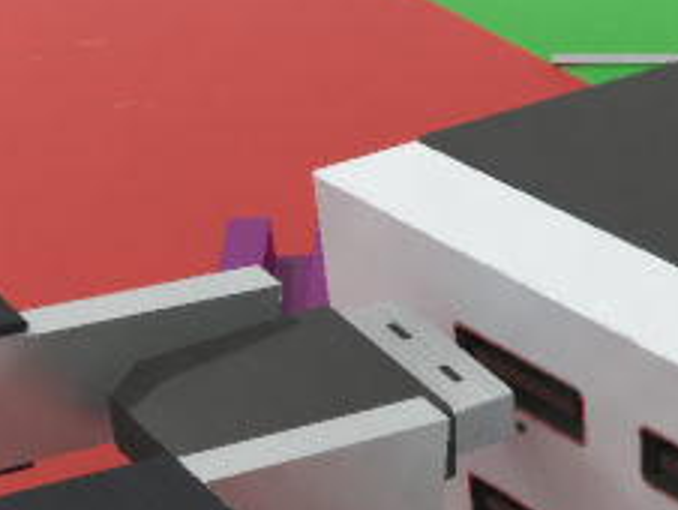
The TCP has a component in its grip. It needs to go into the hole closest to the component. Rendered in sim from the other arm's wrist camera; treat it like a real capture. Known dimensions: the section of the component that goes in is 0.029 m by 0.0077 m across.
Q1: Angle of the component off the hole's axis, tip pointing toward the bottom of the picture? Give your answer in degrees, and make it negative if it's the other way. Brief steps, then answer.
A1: Tip at [455, 366]
30 mm back along its center line: [264, 430]
If it were straight, that would be at [268, 433]
The difference has a component of 4.2 px toward the top of the picture
At about 7.77 px/mm, that's 4.2 / 7.77 = 0.5 mm
Its back end leans asin(0.5 / 30) = 1° that way, so its tip points toward the bottom of the picture
So: +1

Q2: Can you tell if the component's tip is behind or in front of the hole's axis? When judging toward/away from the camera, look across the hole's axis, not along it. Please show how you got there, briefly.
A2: Tip at [455, 366], hole at [518, 383]
Gap along the axis ≈ 7.1 mm
Pushed straight in, it lands at [496, 351]
Its miss has a component of 9.2 px away from the viewer
Scale that way ≈ 3.61 px/mm
Offset = 9.2 / 3.61 = 2.5 mm
So: behind

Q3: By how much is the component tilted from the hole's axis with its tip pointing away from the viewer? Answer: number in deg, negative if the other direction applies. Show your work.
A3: If it were straight, the component would be seen about 61° from end-on
It's seen about 62° from end-on
Its back end leans 62 - 61 = 1° away from the viewer, so its tip points toward the viewer
So: -1

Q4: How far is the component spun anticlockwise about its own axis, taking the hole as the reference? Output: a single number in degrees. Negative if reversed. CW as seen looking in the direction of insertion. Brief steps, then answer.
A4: Across its tip, its midline runs from [454, 342] to [455, 389]
Matched to the hole, that would run from [453, 340] to [457, 391]
So it's rolled about 7° clockwise
So: -7
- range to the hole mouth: 32.0 cm
